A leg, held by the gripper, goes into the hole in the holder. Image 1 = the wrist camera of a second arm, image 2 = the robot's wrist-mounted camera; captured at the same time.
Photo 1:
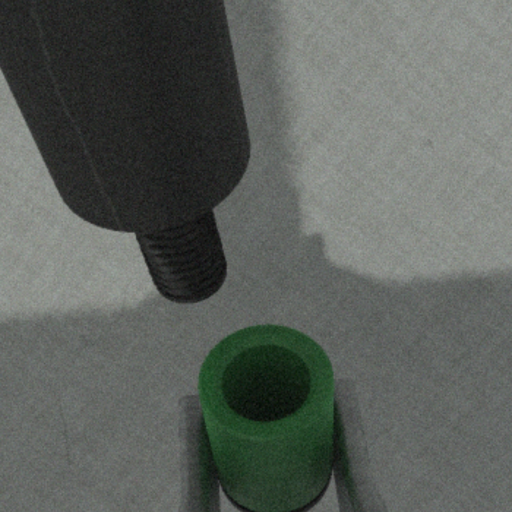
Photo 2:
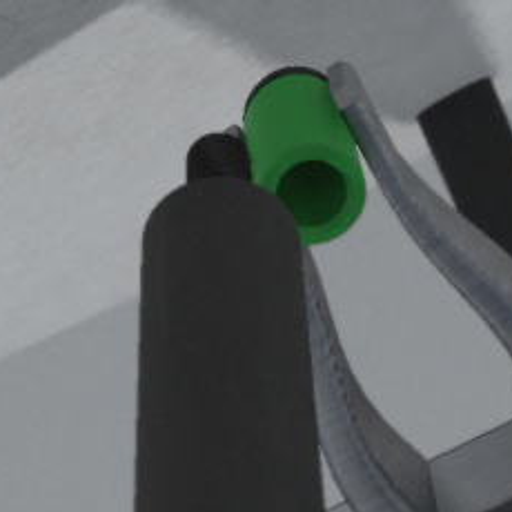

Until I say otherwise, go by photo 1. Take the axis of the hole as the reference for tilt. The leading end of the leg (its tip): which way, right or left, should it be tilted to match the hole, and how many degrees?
Left, 3.9°

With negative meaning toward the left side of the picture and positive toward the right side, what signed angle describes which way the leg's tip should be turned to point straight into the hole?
-3.9°

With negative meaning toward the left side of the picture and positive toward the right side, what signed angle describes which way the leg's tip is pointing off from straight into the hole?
+3.9°

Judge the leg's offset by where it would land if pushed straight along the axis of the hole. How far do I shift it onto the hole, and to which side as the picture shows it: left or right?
7.3 mm to the right

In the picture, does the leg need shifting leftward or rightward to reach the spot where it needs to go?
It needs shifting rightward.

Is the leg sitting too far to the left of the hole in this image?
Yes

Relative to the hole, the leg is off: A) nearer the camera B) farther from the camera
B
